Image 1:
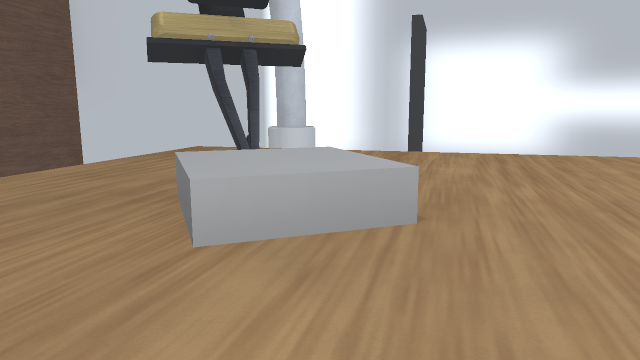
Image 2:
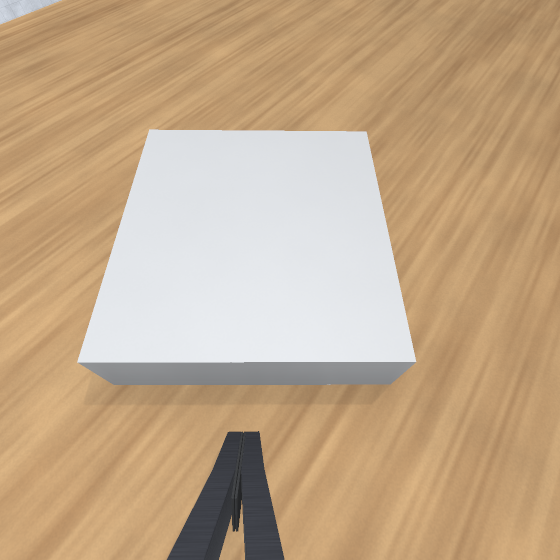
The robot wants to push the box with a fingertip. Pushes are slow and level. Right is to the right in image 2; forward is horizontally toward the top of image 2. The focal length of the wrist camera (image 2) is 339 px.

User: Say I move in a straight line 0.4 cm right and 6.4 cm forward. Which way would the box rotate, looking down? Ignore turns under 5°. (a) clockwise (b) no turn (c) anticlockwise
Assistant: b

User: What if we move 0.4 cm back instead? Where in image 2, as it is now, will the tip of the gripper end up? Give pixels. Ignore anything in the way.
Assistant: (243, 458)

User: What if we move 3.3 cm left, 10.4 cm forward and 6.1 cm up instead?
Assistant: (146, 73)

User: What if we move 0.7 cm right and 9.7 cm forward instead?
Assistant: (269, 217)

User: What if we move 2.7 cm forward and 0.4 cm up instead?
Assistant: (247, 360)
